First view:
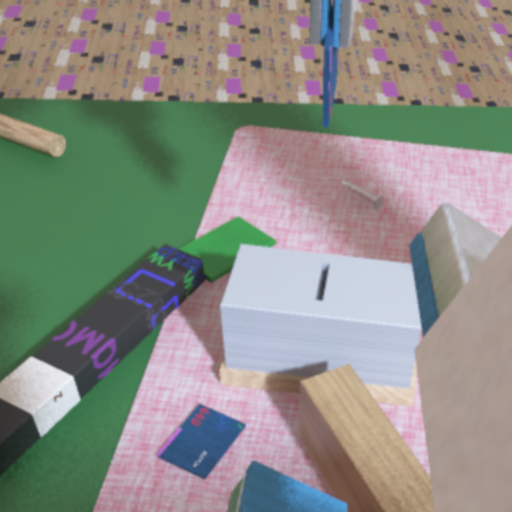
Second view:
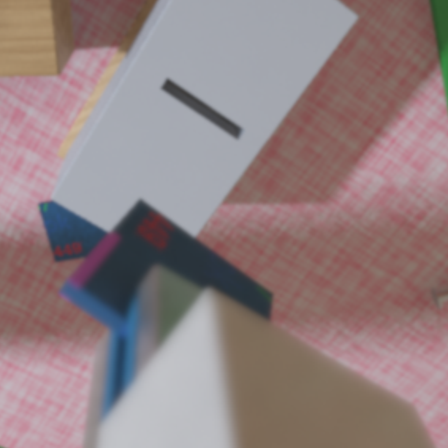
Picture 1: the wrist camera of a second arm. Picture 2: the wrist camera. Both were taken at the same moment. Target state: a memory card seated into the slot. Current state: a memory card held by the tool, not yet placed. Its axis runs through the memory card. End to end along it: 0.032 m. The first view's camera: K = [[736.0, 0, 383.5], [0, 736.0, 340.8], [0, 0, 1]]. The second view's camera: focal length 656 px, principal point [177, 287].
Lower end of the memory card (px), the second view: [203, 251]
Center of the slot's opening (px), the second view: [203, 109]
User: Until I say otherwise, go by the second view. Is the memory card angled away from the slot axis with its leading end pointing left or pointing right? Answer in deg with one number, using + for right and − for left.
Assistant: 12
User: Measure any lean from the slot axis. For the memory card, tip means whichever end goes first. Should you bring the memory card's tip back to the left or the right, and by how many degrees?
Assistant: The left, 12°
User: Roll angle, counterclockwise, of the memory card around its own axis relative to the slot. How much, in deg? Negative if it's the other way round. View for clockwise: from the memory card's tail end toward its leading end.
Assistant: 0
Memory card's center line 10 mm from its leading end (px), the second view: [193, 275]
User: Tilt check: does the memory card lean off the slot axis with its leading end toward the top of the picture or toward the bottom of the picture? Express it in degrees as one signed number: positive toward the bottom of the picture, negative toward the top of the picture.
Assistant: 7
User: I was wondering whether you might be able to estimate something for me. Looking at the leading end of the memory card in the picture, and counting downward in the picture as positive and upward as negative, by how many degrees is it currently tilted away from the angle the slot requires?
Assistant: +7°
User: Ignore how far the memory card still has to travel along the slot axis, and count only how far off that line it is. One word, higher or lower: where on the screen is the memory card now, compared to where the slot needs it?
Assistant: higher
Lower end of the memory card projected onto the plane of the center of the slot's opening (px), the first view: [322, 290]
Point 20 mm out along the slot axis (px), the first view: [324, 245]
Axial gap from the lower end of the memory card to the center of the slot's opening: 88.6 mm
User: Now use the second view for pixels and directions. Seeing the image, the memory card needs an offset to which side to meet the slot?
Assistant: The right
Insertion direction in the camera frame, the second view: [-0.03, -0.50, 0.87]
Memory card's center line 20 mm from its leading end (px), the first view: [331, 55]
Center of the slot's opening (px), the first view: [322, 281]
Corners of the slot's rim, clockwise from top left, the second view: [167, 77], [245, 130], [238, 140], [160, 88]
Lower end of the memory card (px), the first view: [330, 103]
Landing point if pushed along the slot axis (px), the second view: [183, 98]
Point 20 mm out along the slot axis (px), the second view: [208, 132]
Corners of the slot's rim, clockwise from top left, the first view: [322, 262], [330, 263], [323, 300], [315, 300]
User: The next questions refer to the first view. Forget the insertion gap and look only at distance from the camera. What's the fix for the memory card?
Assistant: Move it away from the camera.
